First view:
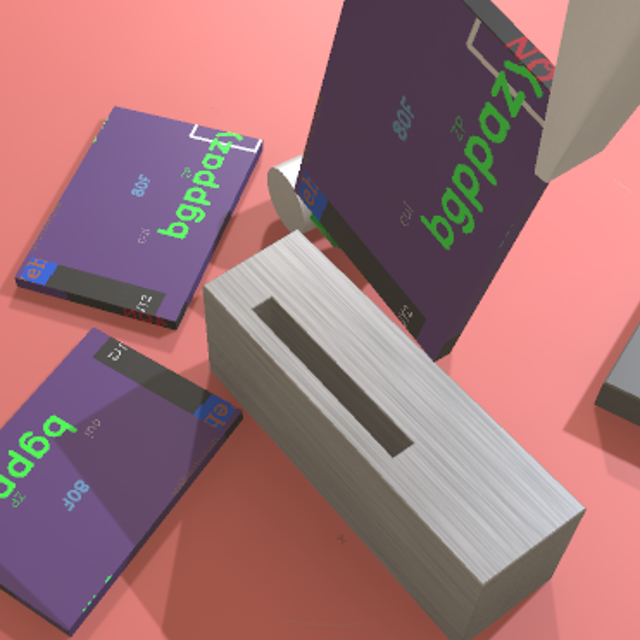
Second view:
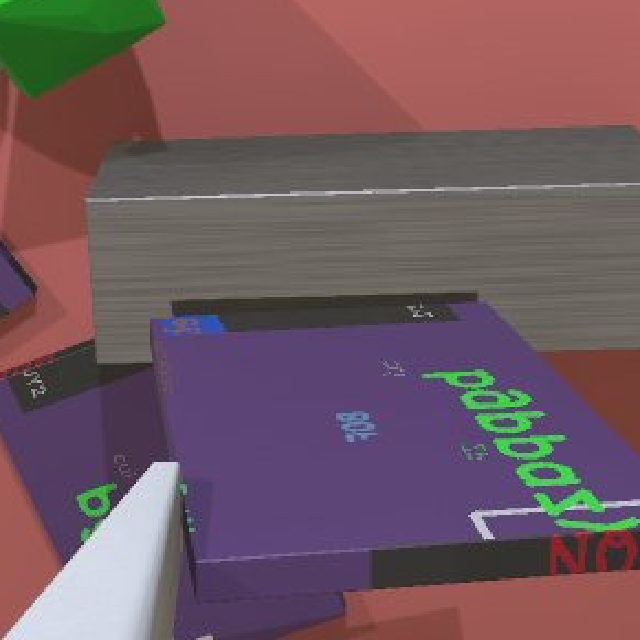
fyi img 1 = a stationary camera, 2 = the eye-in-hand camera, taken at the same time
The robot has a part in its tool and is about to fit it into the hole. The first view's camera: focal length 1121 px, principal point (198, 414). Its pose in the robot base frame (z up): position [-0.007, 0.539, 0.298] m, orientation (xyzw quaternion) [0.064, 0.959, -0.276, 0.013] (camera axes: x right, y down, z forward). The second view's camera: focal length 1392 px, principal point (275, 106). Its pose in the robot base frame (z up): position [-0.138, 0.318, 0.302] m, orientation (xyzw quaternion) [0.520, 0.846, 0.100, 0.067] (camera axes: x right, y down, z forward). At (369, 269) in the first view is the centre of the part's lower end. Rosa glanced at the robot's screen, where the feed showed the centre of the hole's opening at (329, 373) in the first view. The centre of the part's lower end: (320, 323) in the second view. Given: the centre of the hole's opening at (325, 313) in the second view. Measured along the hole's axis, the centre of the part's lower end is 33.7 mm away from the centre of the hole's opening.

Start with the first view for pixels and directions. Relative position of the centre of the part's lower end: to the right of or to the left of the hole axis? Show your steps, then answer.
Leading end at (369, 269), hole at (329, 373)
Gap along the axis ≈ 33.7 mm
Pushed straight in, it lands at (360, 347)
Its miss has a component of 28.9 px right
Scale that way ≈ 3.69 px/mm
Offset = 28.9 / 3.69 = 7.8 mm
Answer: Right

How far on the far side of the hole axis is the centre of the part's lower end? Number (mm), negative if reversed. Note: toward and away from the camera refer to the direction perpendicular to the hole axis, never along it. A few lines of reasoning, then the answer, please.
The first view: leading end at (369, 269), hole at (329, 373)
The second view: leading end at (320, 323), hole at (325, 313)
Let g be the gap along the axis, d the offset away from the first view's camera, and s the offset to the right in the first view
s ≈ 7.8 mm
In the first view it looks 26.4 mm out along the axis: 0.56 g + 0.83 d - 0.02 s = 26.4
In the second view it looks 1.6 mm out along the axis: 0.38 g - 0.66 d - 0.65 s = 1.6
Solving: g = 33.7 mm, d = 9.3 mm
Answer: 9.3

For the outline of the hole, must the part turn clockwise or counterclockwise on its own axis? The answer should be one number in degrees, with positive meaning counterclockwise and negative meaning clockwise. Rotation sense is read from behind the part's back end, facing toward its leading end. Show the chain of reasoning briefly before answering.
Across its leading end, its midline runs from (301, 187) to (441, 358)
Matched to the hole, that would run from (297, 188) to (445, 356)
So it's rolled about 2° clockwise
Answer: 2

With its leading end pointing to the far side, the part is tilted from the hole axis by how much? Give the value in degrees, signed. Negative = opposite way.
4

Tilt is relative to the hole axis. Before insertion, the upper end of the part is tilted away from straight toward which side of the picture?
Right

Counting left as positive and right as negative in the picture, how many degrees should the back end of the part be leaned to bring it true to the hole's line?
9°
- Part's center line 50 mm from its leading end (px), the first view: (423, 135)
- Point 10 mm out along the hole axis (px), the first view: (330, 352)
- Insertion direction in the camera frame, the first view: [0.06, 0.53, 0.85]
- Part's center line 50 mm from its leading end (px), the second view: (385, 436)
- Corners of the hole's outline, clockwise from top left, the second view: (171, 301), (478, 292), (478, 325), (173, 334)
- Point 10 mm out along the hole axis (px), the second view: (326, 333)
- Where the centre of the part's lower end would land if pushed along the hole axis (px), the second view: (316, 256)

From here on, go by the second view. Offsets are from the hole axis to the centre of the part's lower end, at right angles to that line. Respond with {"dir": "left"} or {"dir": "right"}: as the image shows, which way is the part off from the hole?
{"dir": "left"}
